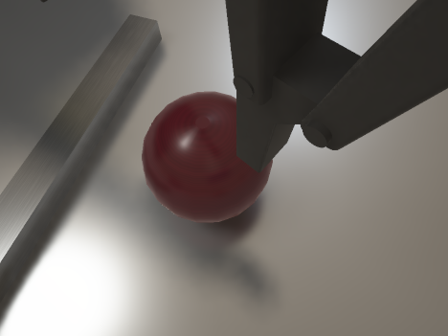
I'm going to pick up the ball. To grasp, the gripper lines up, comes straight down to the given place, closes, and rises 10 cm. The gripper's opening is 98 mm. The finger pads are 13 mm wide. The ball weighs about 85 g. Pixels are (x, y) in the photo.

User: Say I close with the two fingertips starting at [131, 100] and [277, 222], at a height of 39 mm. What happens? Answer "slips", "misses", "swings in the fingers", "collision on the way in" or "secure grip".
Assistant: secure grip
